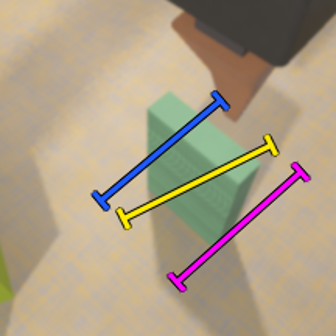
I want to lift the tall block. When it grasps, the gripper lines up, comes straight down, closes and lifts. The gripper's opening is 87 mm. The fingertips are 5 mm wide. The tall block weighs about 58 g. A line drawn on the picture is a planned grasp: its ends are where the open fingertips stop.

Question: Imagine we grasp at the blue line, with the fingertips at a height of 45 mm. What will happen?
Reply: It's held firmly, and lifts cleanly.
